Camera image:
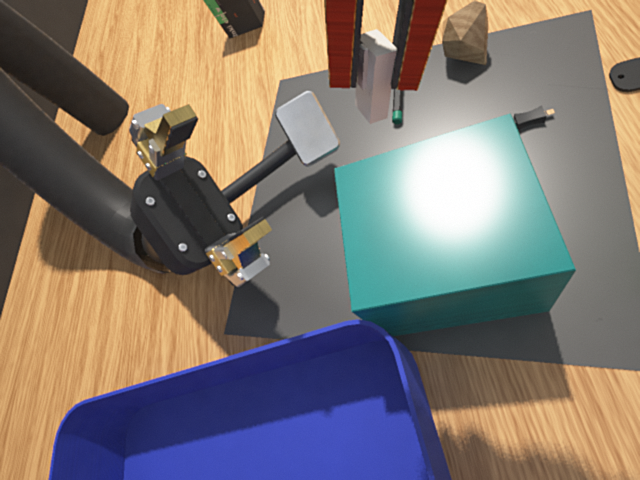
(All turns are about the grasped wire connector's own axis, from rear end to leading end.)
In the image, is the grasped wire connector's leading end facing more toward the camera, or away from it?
away
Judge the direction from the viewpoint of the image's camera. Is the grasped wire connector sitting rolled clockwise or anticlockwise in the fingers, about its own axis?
anticlockwise
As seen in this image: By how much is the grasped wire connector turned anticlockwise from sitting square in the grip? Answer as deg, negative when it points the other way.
+26.4
